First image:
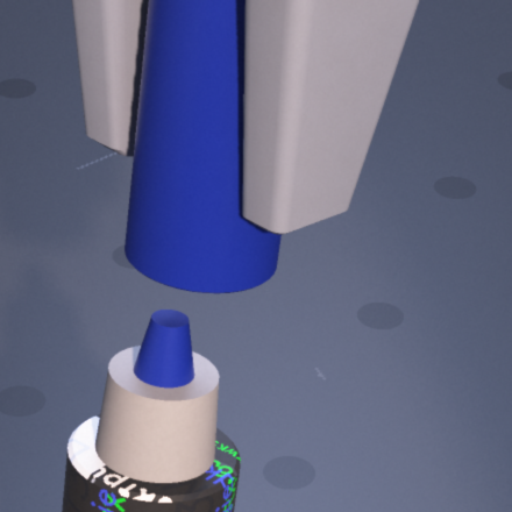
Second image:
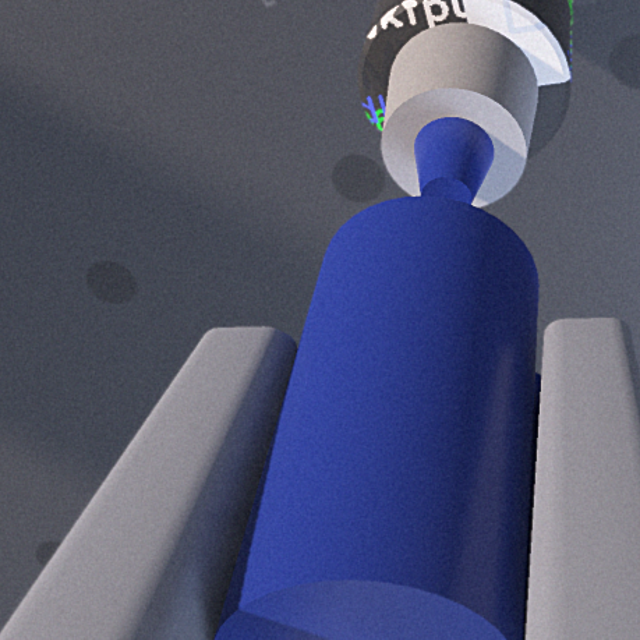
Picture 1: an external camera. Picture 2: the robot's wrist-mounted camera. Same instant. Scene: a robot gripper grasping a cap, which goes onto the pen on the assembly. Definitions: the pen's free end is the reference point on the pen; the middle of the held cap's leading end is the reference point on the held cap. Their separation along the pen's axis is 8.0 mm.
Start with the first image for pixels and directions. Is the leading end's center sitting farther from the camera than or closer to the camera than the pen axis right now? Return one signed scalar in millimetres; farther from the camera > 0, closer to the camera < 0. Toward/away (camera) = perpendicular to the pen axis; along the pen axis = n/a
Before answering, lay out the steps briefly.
The first image: leading end at (200, 258), pen at (170, 318)
The second image: leading end at (431, 281), pen at (446, 198)
Let g be the gap along the axis, d the offset away from the first image's camera, and s the offset to the right in the first image
s ≈ 2.9 mm
In the first image it looks 7.9 mm out along the axis: 0.88 g + 0.47 d = 7.9
In the second image it looks -0.1 mm across the axis (right is positive): 0.82 d - 0.57 s = -0.1
Solving: g = 8.0 mm, d = 1.9 mm
Final answer: 1.9
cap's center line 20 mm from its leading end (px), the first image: (218, 110)
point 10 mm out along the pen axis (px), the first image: (178, 247)
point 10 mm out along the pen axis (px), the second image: (435, 266)
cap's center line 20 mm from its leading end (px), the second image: (403, 451)
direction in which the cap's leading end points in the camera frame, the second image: [0.00, -0.61, 0.79]
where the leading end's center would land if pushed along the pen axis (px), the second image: (440, 227)
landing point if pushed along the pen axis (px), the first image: (193, 314)
